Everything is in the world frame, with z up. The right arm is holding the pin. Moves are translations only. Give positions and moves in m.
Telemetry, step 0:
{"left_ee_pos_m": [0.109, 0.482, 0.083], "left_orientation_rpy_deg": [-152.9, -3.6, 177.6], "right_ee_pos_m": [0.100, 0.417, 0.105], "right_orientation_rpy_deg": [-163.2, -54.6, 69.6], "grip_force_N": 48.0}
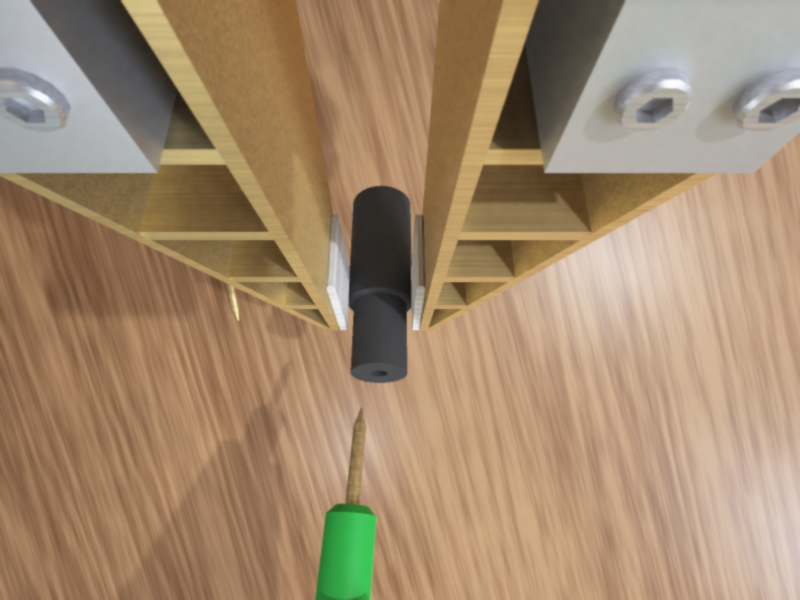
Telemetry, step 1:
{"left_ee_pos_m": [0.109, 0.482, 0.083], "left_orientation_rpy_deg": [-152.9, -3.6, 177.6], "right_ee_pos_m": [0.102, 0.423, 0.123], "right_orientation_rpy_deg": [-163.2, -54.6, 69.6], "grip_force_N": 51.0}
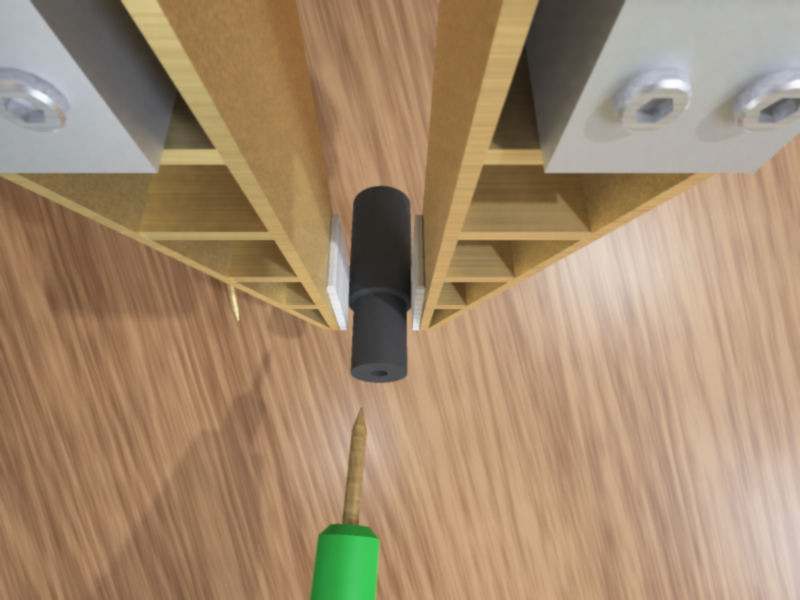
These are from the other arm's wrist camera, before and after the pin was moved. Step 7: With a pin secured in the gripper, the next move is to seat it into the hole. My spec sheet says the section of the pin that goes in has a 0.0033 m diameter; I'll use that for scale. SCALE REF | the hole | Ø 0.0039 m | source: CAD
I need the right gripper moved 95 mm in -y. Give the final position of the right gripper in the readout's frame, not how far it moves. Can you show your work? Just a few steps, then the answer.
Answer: Now at [0.102, 0.423, 0.123]
Move by [0.000, -0.095, 0.000]
x: 0.102 + 0.000 = 0.102
y: 0.423 - 0.095 = 0.328
z: 0.123 + 0.000 = 0.123
So: [0.102, 0.328, 0.123]

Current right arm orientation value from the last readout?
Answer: [-163.2, -54.6, 69.6]
